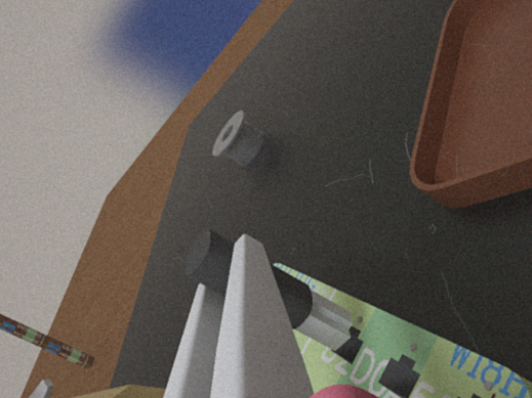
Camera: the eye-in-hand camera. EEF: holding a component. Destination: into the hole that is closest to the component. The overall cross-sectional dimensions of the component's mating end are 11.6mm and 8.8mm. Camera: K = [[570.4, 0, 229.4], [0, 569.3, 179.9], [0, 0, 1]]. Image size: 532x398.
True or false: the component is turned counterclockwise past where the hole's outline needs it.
False
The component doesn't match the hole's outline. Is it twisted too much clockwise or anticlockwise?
clockwise
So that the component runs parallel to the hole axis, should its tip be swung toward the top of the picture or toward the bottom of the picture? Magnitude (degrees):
down, 1 degree
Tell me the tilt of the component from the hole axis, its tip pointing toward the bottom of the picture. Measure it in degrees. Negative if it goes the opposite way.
-1
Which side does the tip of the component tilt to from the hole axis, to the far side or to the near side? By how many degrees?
0 degrees
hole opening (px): (346, 346)
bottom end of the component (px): (339, 329)
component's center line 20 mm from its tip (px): (285, 299)
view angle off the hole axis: 55 degrees
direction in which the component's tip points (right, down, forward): [0.82, 0.49, 0.29]
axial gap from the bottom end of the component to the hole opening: 5.1 mm
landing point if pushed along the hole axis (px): (352, 336)
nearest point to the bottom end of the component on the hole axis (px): (333, 338)
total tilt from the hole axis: 1 degree
